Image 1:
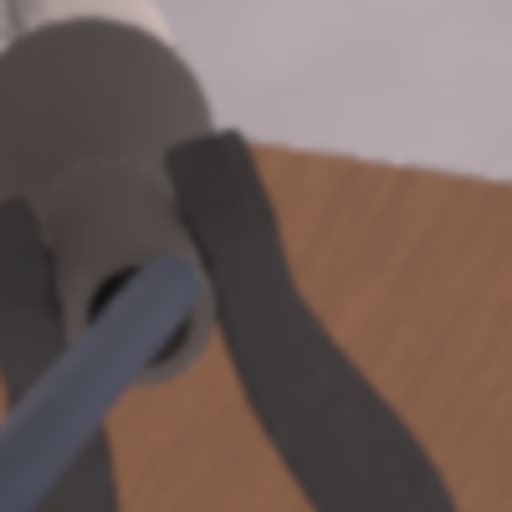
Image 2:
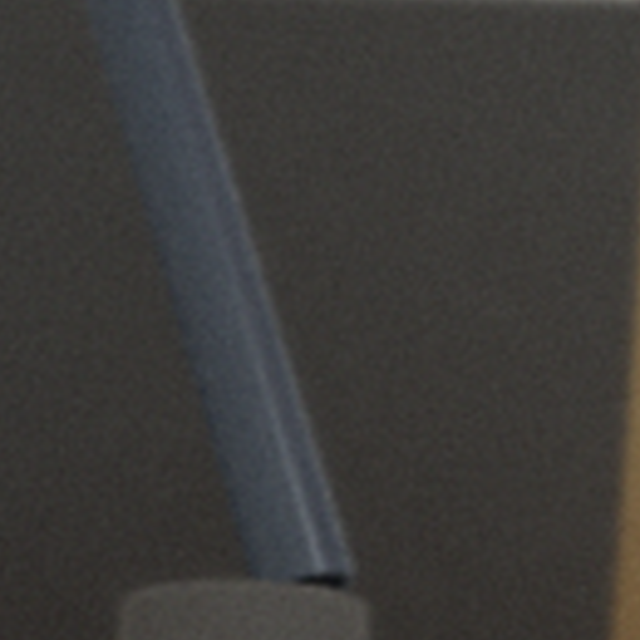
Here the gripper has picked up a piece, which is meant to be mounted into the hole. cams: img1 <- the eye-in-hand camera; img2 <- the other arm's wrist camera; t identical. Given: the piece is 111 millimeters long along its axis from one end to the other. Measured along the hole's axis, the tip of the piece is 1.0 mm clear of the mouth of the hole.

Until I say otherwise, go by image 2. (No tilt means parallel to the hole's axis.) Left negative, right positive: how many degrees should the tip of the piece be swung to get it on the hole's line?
-17°
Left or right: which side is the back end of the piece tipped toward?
Left
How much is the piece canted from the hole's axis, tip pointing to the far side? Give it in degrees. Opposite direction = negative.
-9
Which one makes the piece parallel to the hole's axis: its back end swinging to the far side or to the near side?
near side
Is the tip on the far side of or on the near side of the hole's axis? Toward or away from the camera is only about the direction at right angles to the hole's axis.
far side
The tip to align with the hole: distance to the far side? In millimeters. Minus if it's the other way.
-2.0
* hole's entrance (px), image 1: [140, 317]
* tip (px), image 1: [169, 285]
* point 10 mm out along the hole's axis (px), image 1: [152, 356]
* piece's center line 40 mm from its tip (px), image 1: [36, 441]
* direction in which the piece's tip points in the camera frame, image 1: [0.33, -0.17, 0.93]
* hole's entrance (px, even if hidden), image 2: [244, 602]
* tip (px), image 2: [307, 591]
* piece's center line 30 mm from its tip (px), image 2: [166, 122]
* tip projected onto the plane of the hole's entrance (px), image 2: [307, 610]
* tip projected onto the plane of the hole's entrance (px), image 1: [168, 281]
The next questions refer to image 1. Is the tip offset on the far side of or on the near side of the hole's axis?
near side
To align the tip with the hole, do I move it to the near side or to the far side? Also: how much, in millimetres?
far side, 2.3 mm
